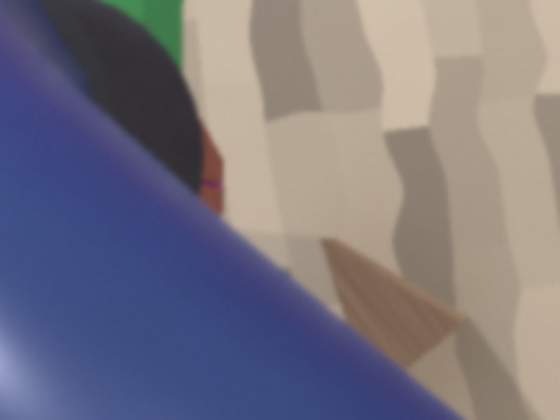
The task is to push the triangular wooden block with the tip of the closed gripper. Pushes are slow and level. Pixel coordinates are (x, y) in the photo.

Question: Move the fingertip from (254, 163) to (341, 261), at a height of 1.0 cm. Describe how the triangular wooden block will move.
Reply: It slides along with almost no turn.
